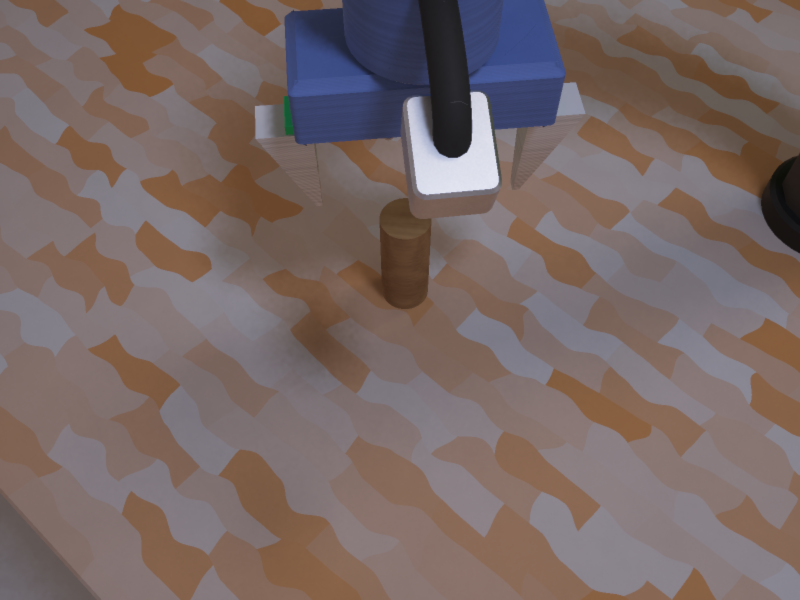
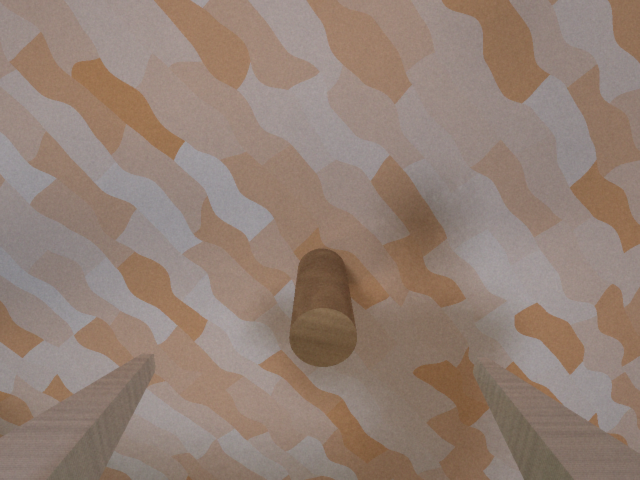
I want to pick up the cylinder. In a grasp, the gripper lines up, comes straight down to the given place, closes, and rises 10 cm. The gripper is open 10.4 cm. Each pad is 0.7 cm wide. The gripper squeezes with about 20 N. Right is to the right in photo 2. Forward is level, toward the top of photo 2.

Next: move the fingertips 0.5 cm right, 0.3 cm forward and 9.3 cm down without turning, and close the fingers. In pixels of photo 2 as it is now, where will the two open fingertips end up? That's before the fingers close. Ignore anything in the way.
[230, 253] and [420, 255]

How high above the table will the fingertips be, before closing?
4.0 cm

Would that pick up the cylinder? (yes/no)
no

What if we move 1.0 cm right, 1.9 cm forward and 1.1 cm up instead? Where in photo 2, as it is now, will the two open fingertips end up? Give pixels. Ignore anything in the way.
[166, 329] and [534, 333]

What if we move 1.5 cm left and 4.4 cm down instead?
[159, 298] and [400, 301]

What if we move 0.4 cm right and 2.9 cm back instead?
[176, 431] and [474, 433]

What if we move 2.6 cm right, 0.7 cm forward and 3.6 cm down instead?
[252, 292] and [507, 295]

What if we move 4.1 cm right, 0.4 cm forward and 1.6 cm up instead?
[275, 383] and [639, 386]

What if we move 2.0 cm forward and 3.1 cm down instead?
[179, 267] and [450, 271]

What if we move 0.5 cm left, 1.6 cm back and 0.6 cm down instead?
[153, 389] and [448, 392]

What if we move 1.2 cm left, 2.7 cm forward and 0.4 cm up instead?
[94, 291] and [449, 296]
